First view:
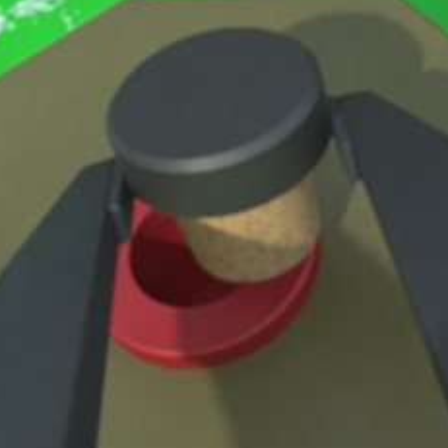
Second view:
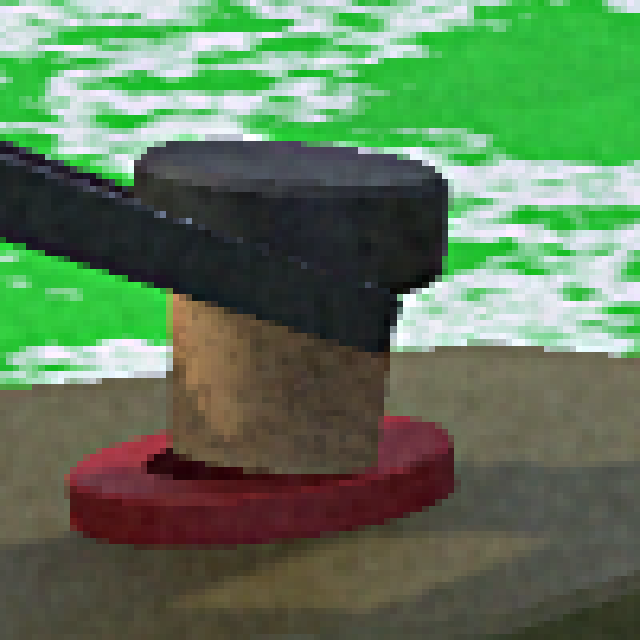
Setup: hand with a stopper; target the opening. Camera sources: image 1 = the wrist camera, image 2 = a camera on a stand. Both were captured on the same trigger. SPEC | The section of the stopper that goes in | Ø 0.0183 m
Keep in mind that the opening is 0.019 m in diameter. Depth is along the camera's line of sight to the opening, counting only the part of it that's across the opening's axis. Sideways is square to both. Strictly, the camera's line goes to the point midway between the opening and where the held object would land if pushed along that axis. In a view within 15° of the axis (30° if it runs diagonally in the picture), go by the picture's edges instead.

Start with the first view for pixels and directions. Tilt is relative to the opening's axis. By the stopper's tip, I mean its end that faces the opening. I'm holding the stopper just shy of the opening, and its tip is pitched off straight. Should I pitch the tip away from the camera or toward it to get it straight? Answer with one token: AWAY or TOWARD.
AWAY
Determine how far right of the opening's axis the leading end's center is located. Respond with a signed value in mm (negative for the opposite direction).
7.6
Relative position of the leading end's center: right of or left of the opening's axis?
Right
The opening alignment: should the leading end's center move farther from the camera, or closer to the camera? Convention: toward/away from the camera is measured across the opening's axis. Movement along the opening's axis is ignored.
Farther
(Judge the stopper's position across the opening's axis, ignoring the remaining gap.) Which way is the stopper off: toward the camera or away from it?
Toward the camera, 3.6 mm.
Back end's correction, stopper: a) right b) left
b
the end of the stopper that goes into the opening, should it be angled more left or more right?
right
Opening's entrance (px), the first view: (196,244)
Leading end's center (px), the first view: (255,231)
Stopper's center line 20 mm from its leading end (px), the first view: (217,112)
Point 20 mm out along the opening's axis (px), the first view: (148,151)
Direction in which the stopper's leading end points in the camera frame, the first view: [0.25, 0.75, 0.61]
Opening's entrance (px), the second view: (258,454)
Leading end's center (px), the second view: (272,453)
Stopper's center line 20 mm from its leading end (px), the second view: (290,206)
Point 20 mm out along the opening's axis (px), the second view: (233,211)
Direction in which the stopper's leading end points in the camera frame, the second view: [-0.07, 1.00, 0.01]
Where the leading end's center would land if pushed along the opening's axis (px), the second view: (275,473)
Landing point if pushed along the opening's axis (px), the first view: (258,238)
